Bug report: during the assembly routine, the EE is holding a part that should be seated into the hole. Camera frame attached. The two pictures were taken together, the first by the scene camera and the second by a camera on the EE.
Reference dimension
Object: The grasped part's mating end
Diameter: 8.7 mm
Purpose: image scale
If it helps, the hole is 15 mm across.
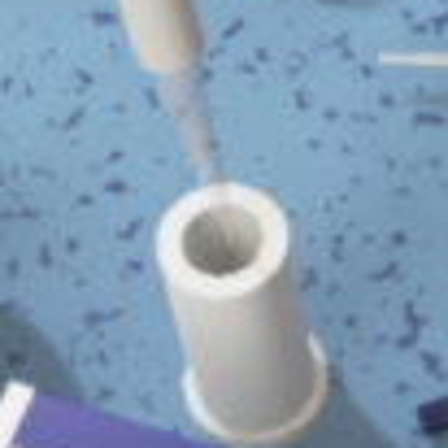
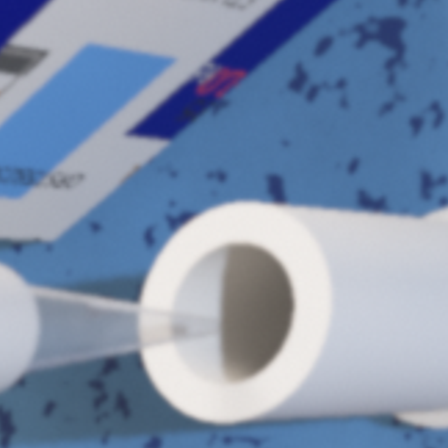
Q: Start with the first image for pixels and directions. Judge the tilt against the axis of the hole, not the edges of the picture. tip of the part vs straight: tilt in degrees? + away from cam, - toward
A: -8.5°
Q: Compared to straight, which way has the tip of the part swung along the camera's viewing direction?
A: Toward the camera
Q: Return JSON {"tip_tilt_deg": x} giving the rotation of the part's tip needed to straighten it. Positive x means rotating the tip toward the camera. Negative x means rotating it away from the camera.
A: {"tip_tilt_deg": -8.5}
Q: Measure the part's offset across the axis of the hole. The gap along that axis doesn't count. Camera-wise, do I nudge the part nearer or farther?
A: farther
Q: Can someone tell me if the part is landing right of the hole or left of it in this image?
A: It's landing right of it.
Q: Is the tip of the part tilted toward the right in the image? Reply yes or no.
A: yes
